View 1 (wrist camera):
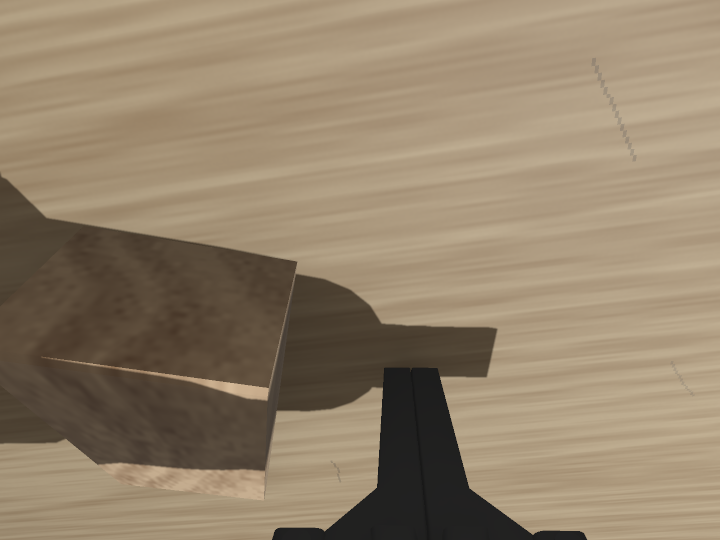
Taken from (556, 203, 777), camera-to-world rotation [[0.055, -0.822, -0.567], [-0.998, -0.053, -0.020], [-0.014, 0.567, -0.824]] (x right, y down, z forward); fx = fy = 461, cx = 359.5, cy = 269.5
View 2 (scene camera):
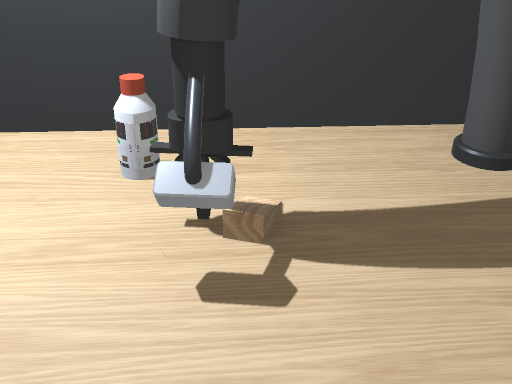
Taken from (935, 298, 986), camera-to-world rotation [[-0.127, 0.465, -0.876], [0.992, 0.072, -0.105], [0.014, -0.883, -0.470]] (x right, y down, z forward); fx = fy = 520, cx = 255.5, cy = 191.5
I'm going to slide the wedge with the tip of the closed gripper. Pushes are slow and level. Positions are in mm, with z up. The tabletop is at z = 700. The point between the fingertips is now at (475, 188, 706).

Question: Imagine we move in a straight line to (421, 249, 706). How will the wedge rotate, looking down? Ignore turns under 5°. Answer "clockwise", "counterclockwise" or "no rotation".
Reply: clockwise
